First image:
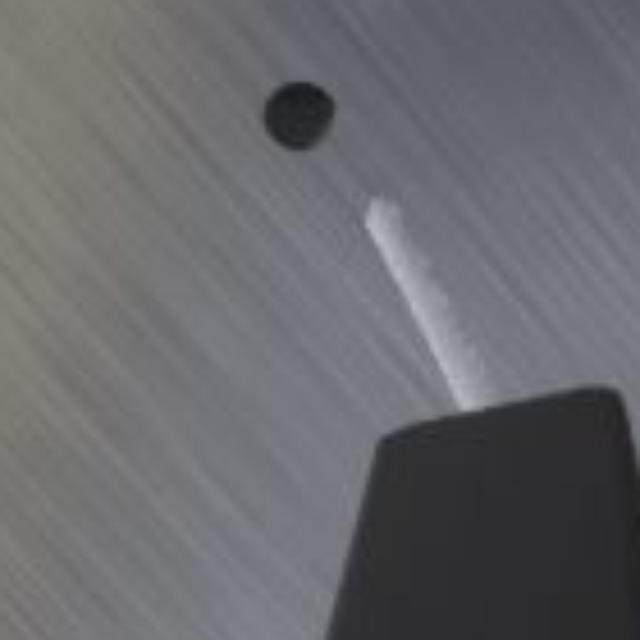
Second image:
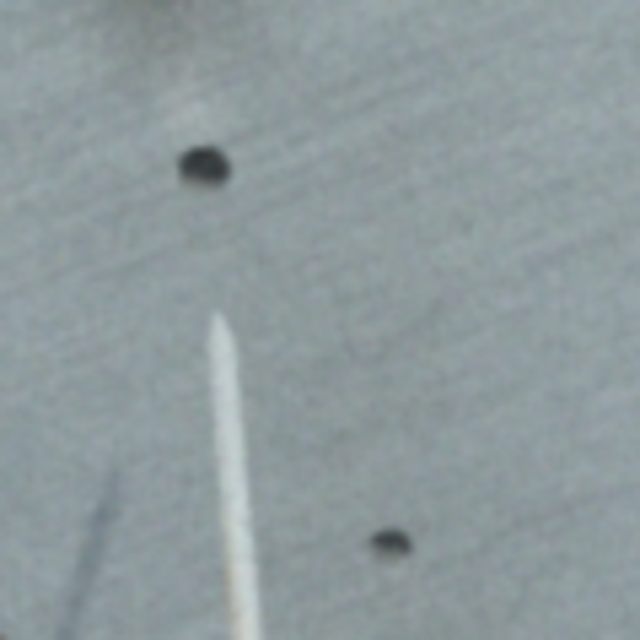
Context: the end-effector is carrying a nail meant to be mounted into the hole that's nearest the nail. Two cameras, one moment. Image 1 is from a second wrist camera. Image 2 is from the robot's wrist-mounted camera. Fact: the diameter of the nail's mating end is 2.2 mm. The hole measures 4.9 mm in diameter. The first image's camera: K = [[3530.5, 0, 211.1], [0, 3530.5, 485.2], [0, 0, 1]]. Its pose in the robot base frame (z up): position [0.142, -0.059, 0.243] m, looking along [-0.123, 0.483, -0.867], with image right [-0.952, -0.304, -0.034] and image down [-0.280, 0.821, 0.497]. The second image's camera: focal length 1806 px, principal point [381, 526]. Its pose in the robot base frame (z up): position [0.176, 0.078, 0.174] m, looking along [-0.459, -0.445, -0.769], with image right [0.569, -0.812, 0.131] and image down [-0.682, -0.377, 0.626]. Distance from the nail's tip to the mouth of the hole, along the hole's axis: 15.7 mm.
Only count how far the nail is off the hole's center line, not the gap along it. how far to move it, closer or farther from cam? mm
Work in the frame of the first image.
farther, 1 mm
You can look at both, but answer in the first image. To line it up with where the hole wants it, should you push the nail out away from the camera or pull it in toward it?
Push out
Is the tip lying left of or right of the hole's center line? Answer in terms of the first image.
right
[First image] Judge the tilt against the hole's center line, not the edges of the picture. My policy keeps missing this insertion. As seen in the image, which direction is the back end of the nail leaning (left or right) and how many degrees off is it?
Right, 11 degrees
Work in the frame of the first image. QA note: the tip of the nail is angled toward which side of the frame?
Left
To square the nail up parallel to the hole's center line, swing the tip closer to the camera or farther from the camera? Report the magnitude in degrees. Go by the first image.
closer, 3 deg
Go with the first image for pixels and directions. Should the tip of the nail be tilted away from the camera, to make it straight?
No
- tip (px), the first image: [374, 199]
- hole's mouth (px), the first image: [300, 116]
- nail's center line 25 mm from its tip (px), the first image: [463, 369]
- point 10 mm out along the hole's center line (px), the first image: [298, 181]
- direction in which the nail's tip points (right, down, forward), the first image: [-0.16, -0.45, 0.88]
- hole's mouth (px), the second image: [203, 170]
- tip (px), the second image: [218, 314]
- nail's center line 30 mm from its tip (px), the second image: [242, 600]
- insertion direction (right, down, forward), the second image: [-0.13, -0.63, 0.77]
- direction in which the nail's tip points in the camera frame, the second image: [-0.12, -0.77, 0.63]
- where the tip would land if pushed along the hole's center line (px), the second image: [207, 220]
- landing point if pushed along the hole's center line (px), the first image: [372, 96]
